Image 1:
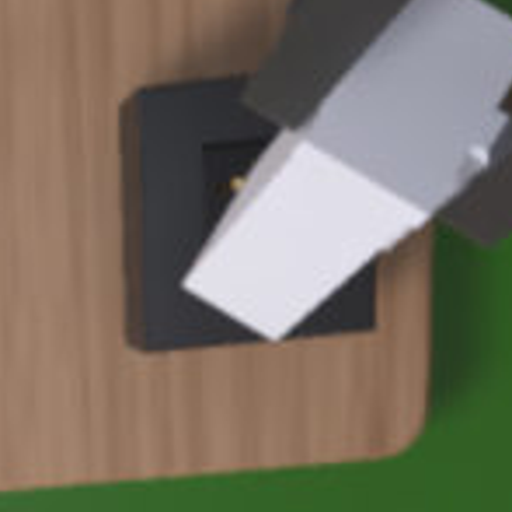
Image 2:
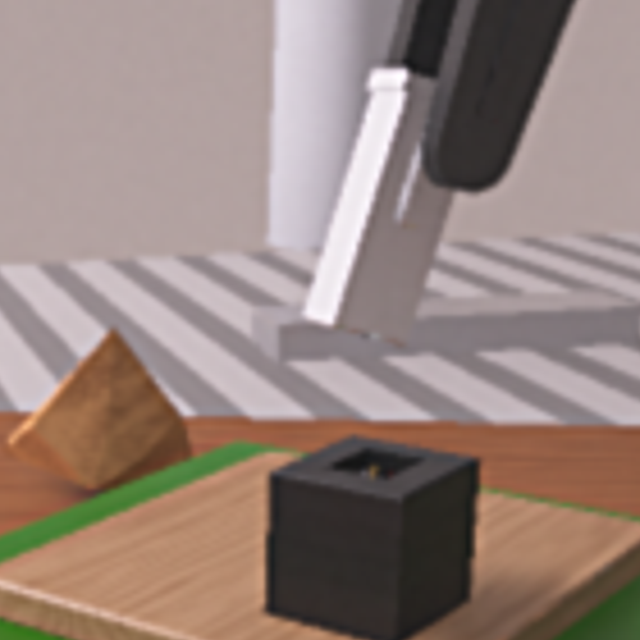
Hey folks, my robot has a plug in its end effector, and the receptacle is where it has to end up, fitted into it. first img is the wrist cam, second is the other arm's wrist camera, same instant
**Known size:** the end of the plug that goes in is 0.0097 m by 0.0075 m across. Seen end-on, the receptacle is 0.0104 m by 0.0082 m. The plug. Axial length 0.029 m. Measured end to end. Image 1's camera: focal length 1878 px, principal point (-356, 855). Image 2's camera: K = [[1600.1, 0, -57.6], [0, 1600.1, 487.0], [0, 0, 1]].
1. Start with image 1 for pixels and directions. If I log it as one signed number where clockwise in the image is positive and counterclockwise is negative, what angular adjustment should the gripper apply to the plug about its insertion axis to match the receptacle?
-36°
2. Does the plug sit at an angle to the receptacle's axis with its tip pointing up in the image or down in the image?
Down
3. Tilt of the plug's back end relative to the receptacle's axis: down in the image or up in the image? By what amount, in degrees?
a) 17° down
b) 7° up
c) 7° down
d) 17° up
d
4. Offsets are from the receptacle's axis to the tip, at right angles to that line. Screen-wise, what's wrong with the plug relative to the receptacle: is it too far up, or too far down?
It's too far down on the screen.
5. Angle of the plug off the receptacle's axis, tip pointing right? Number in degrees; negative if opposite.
-7
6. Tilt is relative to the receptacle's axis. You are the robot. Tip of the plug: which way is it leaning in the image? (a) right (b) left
b
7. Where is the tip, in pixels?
(264, 253)
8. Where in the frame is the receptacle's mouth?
(258, 210)
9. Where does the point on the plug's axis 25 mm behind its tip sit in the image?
(394, 116)
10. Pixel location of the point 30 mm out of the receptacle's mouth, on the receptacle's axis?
(331, 195)
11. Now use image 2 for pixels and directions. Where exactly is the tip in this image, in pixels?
(353, 331)
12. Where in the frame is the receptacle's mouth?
(375, 463)
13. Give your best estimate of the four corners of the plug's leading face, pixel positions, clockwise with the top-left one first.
(303, 317), (375, 336), (405, 346), (331, 326)
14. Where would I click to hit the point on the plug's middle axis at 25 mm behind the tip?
(421, 119)
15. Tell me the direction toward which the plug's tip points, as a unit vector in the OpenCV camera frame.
[-0.26, 0.95, 0.19]
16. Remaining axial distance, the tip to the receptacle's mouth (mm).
16.4 mm
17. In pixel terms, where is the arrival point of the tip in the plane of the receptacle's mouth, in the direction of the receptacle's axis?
(347, 466)
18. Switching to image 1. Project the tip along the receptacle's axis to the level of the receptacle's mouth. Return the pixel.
(231, 255)
